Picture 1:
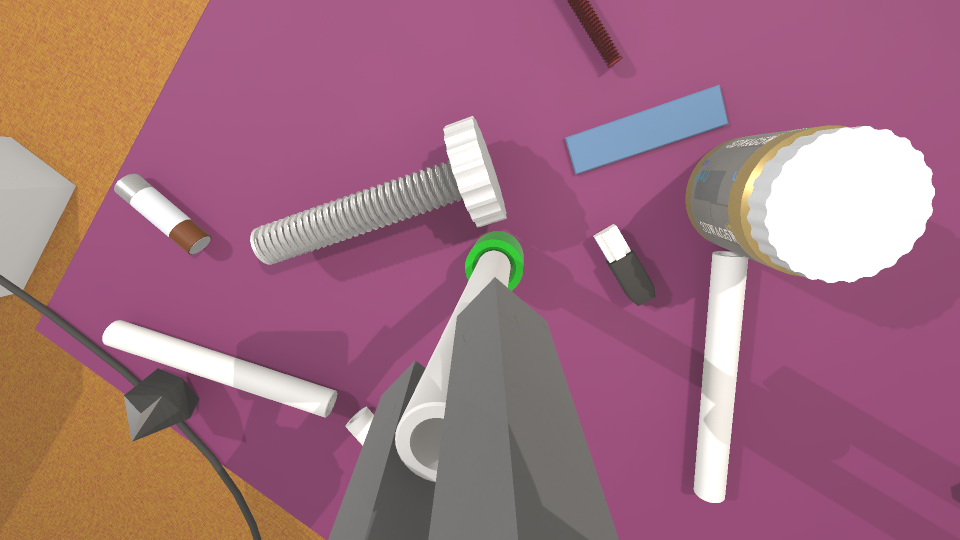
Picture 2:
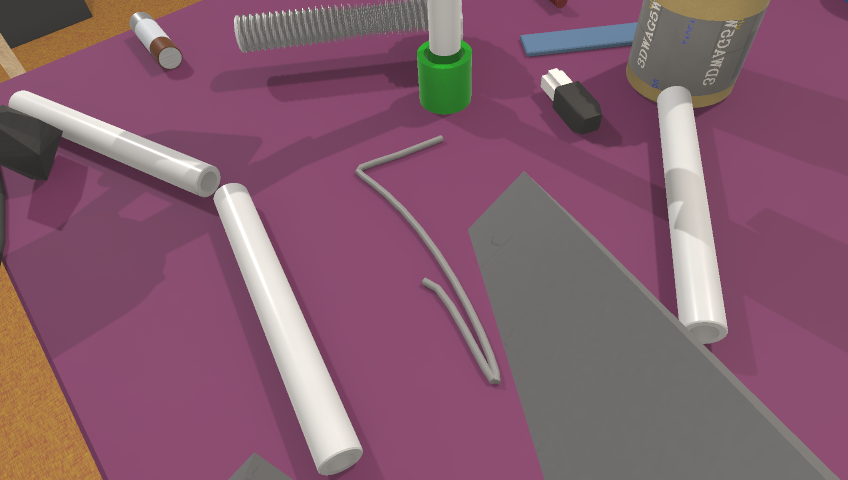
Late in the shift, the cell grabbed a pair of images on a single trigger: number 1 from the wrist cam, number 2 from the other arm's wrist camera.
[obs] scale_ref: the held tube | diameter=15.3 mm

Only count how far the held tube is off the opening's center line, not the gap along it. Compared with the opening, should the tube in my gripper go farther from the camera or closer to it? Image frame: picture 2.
It should go closer to the camera.
